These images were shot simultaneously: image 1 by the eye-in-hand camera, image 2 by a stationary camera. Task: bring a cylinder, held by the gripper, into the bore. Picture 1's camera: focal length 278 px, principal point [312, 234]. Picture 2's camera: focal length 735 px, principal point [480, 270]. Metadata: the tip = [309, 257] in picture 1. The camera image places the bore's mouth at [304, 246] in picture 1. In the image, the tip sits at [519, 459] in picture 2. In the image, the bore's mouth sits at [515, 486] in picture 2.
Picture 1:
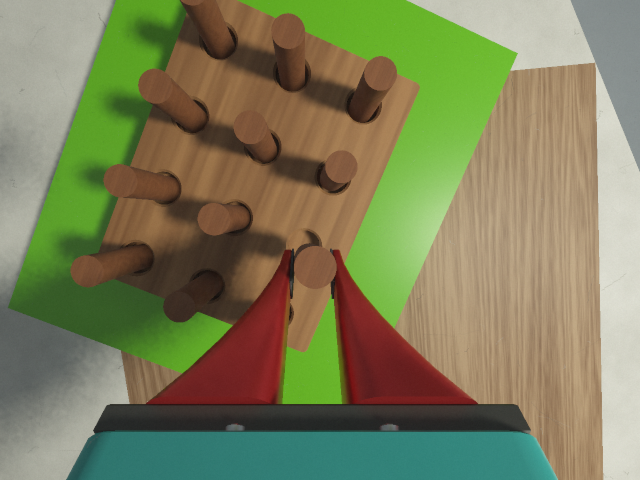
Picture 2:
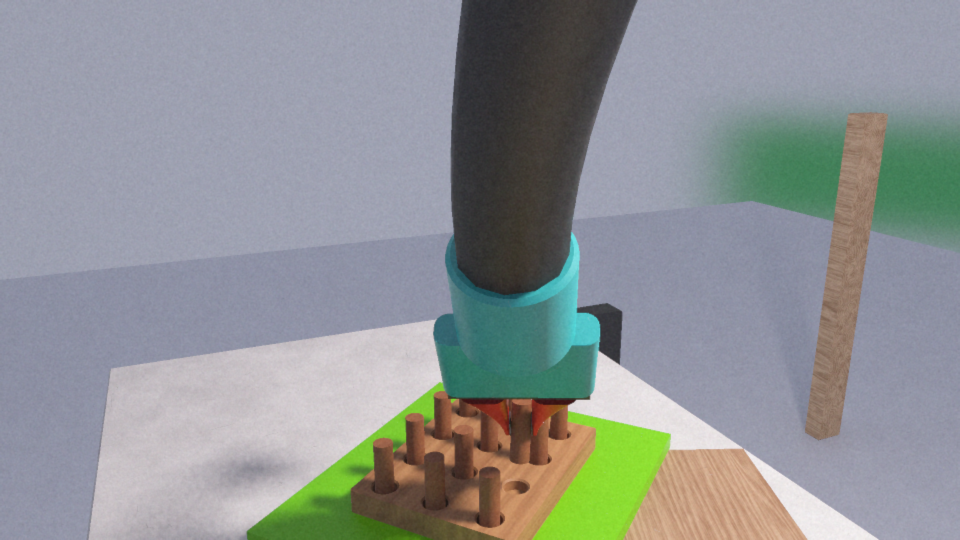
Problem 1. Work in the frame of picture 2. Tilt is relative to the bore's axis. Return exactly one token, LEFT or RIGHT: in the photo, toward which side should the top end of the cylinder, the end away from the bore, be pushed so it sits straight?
LEFT
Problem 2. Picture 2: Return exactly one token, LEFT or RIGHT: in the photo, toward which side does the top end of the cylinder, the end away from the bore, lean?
RIGHT
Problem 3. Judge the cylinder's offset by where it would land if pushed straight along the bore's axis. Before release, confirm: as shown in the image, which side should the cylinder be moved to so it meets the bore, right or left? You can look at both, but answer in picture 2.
Left
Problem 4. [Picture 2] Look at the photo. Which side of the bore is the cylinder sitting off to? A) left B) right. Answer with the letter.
B
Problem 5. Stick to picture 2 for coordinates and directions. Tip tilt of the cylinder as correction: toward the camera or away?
As correction, the tip should be tilted 5.2° away from the camera.
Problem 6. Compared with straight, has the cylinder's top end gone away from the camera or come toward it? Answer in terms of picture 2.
Away
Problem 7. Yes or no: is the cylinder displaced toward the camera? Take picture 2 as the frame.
Yes
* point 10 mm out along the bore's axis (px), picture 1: [304, 248]
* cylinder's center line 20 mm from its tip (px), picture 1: [311, 260]
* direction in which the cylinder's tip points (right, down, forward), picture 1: [-0.06, 0.01, 1.00]
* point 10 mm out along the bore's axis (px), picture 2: [515, 474]
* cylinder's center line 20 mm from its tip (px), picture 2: [520, 434]
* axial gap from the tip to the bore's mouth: 25 mm
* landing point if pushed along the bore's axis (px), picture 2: [519, 488]
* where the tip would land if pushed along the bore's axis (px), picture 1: [308, 251]
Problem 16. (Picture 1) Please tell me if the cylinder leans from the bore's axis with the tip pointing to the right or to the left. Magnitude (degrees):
left, 1.8°
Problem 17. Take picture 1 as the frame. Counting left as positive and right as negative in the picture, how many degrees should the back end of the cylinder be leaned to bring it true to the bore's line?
1.8°
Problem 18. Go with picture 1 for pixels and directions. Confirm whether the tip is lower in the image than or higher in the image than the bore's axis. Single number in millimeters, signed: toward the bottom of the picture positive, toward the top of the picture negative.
+3
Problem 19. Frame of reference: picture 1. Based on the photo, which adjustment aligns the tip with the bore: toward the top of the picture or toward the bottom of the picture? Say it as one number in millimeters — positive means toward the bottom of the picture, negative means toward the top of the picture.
-3
